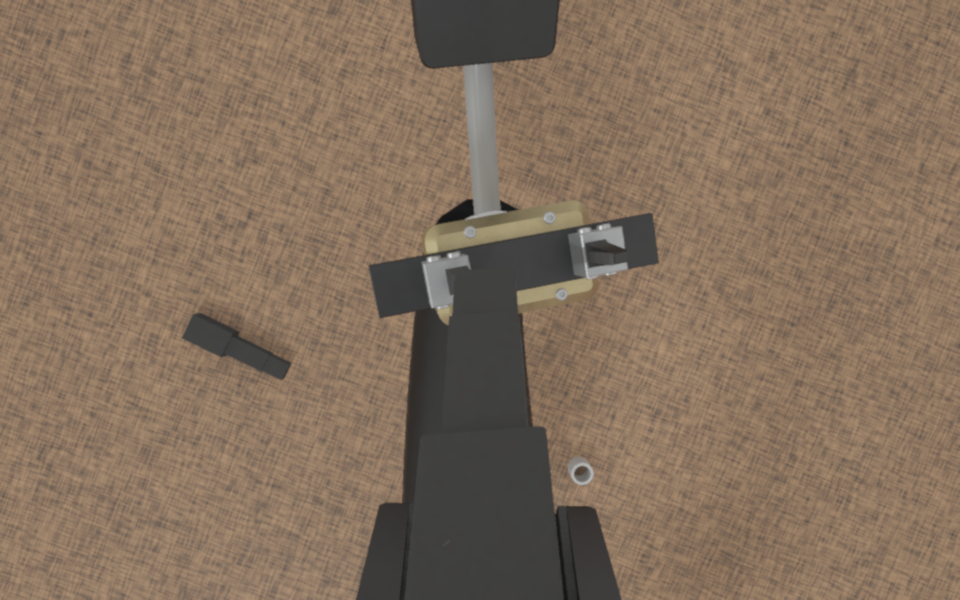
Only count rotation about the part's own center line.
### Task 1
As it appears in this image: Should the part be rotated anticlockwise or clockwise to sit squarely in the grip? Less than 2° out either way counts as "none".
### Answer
Clockwise
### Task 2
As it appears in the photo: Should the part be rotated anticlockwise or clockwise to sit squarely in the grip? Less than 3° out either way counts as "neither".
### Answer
Clockwise
